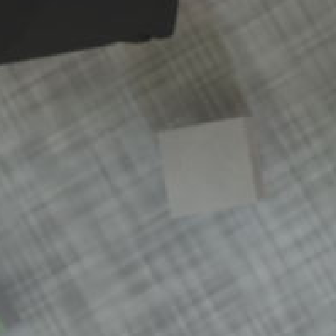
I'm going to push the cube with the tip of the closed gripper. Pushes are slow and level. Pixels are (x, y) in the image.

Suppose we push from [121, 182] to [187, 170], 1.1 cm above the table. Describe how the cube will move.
It slides along with almost no turn.
